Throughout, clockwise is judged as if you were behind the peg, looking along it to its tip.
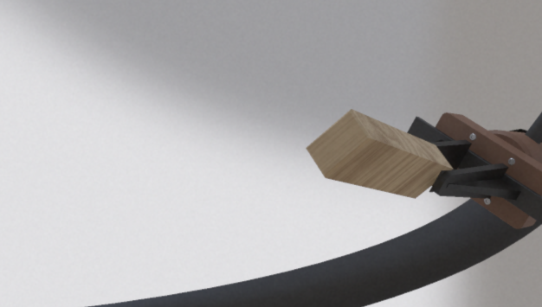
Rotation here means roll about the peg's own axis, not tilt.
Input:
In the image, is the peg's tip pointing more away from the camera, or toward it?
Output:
toward
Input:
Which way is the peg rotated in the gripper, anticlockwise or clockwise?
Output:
anticlockwise
